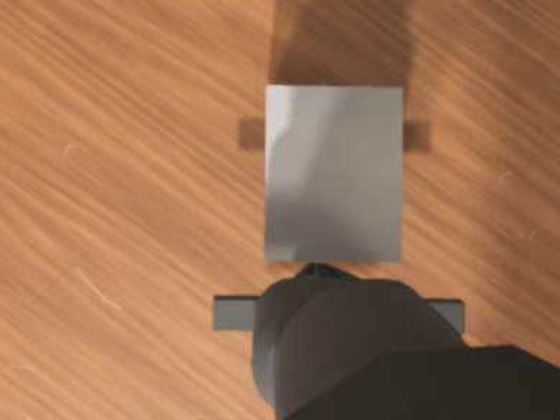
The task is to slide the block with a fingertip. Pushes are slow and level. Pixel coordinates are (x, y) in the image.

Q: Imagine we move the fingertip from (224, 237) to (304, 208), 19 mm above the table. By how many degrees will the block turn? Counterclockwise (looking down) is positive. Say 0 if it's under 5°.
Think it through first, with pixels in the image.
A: In the image, it goes mostly right.
The center of mass is at (324, 170).
The push's line passes below the center of mass.
Pushing right, below the center of mass, turns it counterclockwise.
Answer: 31
